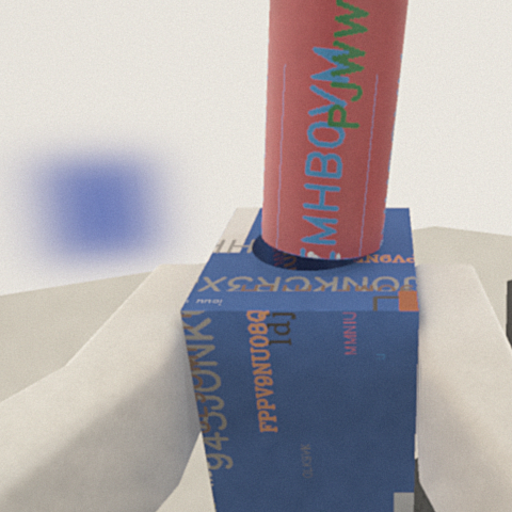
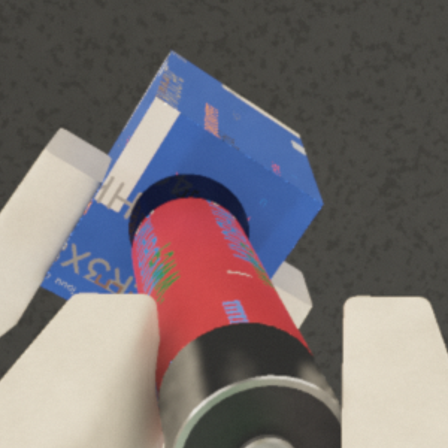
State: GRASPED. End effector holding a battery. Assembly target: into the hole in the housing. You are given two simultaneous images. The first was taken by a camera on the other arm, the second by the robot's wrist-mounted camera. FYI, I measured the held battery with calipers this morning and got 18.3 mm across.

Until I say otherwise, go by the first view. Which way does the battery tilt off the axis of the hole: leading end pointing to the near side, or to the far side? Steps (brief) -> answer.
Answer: If it were straight, the battery would be seen about 66° from end-on
It's seen about 71° from end-on
Its tail end leans 71 - 66 = 5° to the far side, so its leading end points to the near side
Answer: Near side

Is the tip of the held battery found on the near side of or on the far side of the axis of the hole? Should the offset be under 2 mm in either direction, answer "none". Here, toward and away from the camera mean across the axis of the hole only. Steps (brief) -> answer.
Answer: The first view: leading end at (322, 239), hole at (313, 243)
The second view: leading end at (190, 252), hole at (189, 232)
Let g be the gap along the axis, d the offset away from the first view's camera, and s the offset to the right in the first view
s ≈ 1.3 mm
In the first view it looks 0.5 mm out along the axis: 0.91 g + 0.41 d = 0.5
In the second view it looks 3.3 mm out along the axis: 0.32 g - 0.89 d + 0.32 s = 3.3
Solving: g = 1.7 mm, d = -2.6 mm
Answer: Near side

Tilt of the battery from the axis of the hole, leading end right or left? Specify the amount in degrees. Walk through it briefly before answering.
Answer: Leading end at (322, 239)
30 mm back along its center line: (337, 29)
If it were straight, that would be at (311, 29)
The difference has a component of 26.1 px right
At about 7.54 px/mm, that's 26.1 / 7.54 = 3.5 mm
Its tail end leans asin(3.5 / 30) = 7° that way, so its leading end points left
Answer: Left, 7 deg

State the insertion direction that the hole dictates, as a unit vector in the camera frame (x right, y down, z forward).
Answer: [0.00, 0.88, 0.48]

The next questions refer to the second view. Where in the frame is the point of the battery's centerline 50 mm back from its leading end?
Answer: (240, 392)

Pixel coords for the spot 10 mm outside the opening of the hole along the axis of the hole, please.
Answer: (187, 253)

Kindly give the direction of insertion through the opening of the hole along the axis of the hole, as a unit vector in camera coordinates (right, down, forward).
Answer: [-0.14, -0.42, 0.90]

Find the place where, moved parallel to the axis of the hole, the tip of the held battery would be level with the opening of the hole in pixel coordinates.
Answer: (190, 249)

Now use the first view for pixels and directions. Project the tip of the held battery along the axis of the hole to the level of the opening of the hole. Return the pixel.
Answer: (322, 249)

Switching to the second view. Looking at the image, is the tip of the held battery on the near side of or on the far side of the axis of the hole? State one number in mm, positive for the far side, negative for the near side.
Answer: +2.9

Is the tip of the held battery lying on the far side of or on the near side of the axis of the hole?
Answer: Far side
